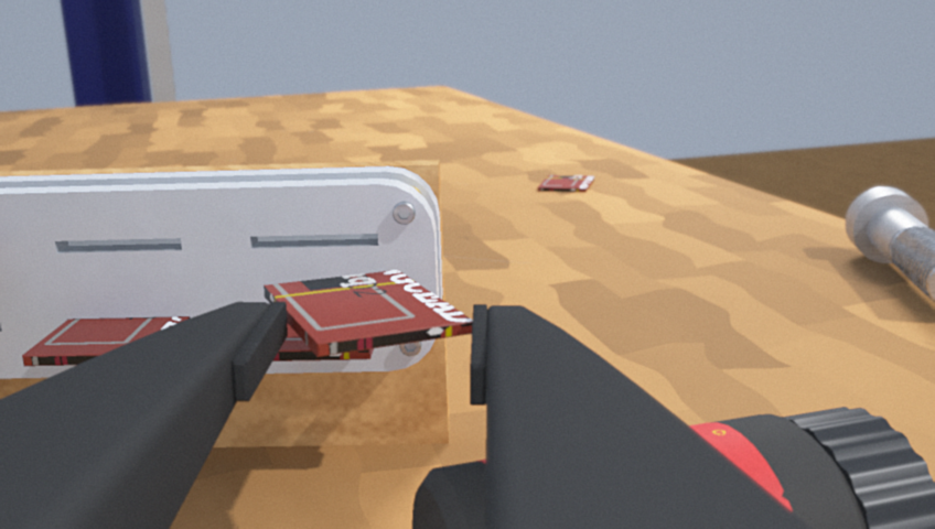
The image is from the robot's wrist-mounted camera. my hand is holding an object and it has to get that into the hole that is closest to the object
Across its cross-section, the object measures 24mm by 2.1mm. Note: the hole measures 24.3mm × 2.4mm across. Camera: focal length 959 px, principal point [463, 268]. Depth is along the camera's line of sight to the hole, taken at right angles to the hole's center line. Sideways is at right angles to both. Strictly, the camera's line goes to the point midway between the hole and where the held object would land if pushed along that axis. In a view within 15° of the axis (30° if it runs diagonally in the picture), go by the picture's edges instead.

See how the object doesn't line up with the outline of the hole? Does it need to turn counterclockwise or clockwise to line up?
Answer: counterclockwise
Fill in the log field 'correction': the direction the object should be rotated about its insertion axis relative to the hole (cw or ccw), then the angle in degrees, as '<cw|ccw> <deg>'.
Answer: ccw 2
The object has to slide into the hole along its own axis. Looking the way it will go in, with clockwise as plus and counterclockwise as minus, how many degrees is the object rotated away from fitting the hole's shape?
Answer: +2°
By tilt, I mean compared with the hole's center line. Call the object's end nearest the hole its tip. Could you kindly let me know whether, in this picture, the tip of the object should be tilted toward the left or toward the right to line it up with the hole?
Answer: The tip should be tilted toward the right.
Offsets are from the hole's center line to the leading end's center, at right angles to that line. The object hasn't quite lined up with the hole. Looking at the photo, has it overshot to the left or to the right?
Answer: It has overshot to the right.
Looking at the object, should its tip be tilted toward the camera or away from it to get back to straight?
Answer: toward
